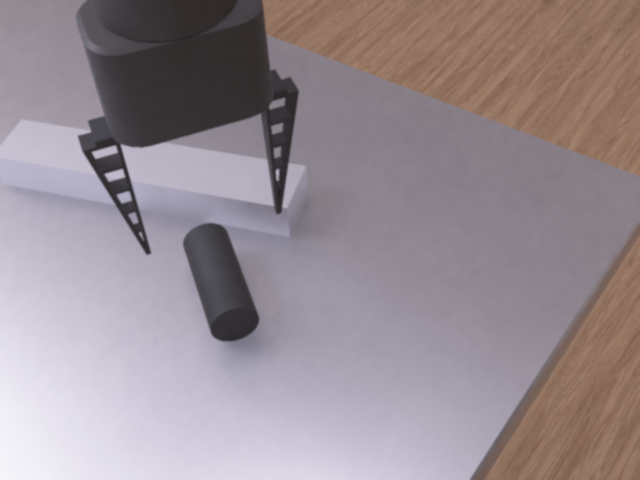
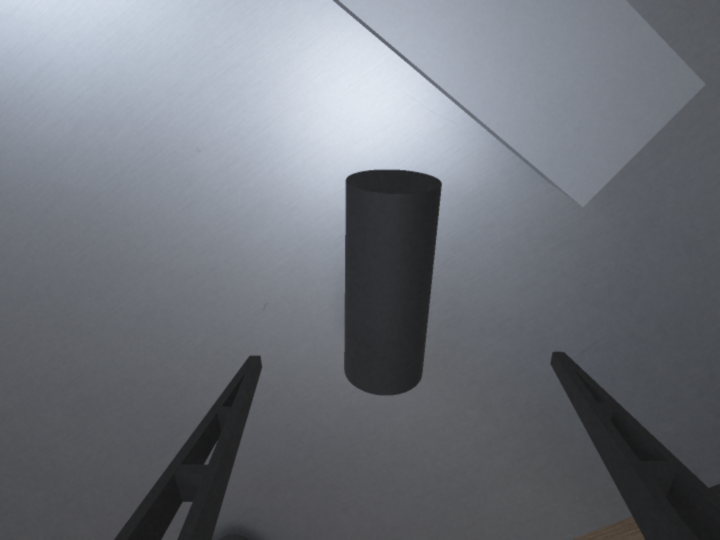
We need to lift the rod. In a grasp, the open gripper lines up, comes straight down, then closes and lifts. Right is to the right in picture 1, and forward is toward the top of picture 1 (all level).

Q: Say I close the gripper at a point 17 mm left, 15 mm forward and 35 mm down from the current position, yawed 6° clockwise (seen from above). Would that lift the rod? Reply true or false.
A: false
